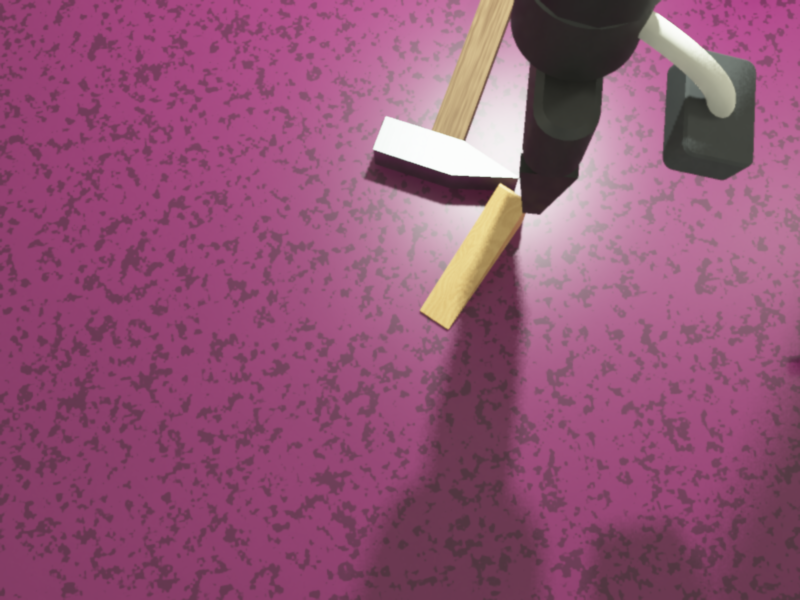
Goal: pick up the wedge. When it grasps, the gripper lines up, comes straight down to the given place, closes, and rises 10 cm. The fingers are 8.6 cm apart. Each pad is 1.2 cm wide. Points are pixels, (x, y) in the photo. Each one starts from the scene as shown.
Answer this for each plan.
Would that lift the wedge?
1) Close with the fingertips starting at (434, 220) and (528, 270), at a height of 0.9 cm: Yes.
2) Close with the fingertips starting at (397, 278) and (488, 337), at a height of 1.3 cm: No.
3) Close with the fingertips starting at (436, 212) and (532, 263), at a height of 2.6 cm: Yes.
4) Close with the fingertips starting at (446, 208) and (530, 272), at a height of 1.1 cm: Yes.
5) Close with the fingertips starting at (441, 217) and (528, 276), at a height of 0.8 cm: Yes.
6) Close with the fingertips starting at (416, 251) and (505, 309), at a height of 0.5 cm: Yes.
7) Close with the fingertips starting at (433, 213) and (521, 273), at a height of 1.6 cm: Yes.
